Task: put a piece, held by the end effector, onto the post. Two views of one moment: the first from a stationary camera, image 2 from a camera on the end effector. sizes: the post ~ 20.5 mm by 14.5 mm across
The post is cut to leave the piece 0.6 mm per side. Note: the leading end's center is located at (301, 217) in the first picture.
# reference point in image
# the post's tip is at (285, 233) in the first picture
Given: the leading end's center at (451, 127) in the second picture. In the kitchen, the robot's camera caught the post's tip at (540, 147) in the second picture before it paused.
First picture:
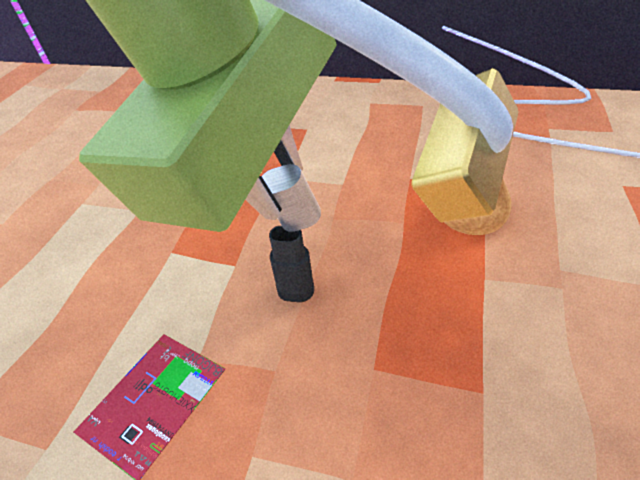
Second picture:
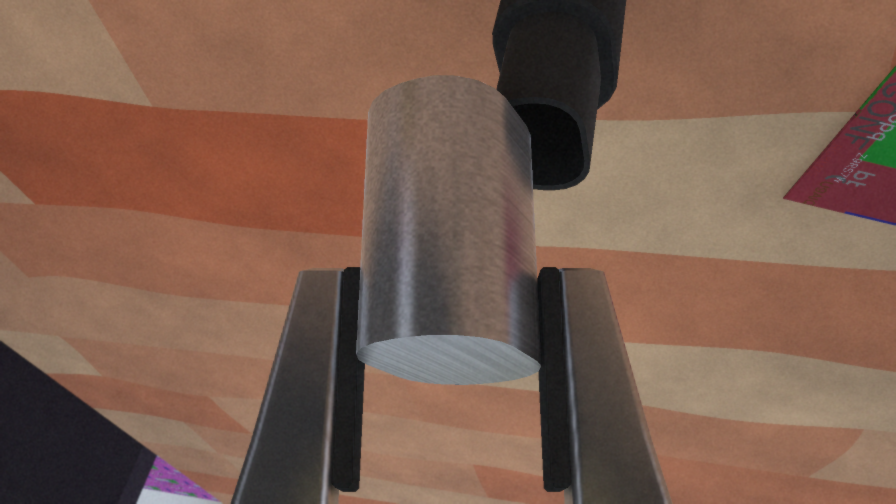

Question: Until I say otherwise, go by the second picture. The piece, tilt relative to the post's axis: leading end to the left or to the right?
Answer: Left
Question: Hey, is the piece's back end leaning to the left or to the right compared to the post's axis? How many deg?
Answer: 12° right
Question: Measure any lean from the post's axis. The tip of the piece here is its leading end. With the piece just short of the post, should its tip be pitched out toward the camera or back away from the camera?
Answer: Back away from the camera
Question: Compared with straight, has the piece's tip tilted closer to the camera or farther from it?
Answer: Closer to the camera.
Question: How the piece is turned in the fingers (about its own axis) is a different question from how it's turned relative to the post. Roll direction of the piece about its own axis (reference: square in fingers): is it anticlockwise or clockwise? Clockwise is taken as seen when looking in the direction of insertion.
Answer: Anticlockwise
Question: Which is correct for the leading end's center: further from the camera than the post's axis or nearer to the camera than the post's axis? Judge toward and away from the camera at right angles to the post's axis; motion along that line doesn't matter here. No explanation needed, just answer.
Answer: Nearer
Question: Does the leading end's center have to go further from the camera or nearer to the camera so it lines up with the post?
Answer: Further
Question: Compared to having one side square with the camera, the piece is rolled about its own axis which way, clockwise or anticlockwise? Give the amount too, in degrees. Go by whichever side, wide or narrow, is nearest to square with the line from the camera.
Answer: 27° anticlockwise
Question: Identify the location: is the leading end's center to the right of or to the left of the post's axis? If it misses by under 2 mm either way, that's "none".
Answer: Left
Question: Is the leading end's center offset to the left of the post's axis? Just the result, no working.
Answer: Yes
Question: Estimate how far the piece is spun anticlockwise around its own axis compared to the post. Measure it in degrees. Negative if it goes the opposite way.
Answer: 11
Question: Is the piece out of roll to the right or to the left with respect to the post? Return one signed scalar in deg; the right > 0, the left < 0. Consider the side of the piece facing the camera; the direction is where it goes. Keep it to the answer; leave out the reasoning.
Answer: -11
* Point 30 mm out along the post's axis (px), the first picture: (278, 196)
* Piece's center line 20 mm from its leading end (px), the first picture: (289, 196)
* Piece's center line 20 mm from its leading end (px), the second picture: (451, 255)
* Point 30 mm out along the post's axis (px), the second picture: (509, 317)
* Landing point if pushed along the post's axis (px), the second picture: (456, 109)
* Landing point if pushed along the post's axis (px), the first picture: (301, 221)
